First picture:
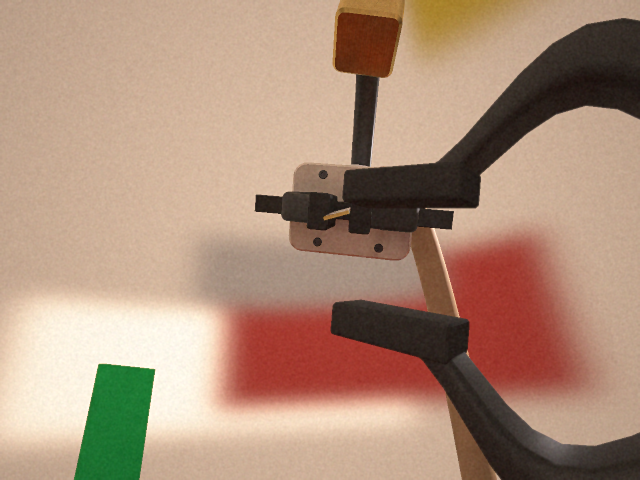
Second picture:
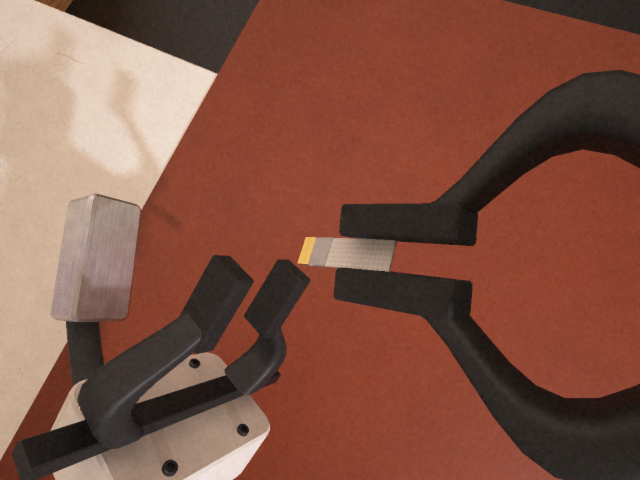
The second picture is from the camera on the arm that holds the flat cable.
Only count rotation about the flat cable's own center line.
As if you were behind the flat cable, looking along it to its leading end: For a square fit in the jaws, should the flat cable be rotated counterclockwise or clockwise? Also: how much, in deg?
20° counterclockwise

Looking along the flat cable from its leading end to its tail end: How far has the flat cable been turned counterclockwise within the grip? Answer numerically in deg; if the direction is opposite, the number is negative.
20

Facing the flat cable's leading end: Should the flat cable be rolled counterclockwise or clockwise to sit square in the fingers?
clockwise

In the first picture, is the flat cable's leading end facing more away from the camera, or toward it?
toward
